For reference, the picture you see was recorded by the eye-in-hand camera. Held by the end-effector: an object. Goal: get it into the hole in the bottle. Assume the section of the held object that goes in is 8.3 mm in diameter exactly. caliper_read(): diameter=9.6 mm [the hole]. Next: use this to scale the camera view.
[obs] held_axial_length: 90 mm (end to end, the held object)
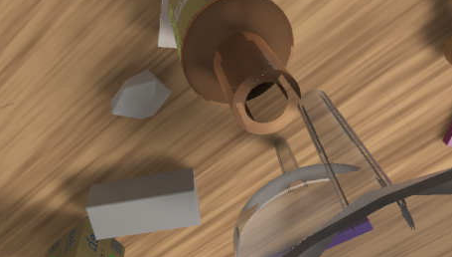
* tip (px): [313, 103]
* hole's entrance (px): [266, 103]
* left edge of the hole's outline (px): [244, 103]
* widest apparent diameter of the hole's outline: 45 px
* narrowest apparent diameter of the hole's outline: 39 px
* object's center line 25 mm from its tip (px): [343, 156]
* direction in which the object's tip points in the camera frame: [0.07, -0.56, 0.82]
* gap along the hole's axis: 1 mm
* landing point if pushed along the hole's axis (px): [311, 101]
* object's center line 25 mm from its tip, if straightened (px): [354, 156]

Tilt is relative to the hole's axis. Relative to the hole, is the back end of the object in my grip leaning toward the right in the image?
No

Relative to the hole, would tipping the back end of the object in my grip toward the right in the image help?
Yes

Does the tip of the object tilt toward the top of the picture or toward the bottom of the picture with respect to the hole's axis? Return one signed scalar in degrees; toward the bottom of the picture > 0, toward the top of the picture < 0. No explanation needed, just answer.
0
